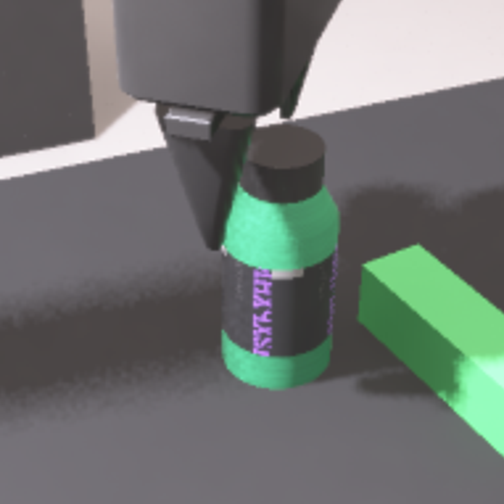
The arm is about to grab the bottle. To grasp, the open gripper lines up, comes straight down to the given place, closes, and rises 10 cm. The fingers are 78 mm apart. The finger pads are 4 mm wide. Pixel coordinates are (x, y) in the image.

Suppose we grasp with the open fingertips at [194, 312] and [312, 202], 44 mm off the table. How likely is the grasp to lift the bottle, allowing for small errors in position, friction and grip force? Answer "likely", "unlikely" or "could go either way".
could go either way
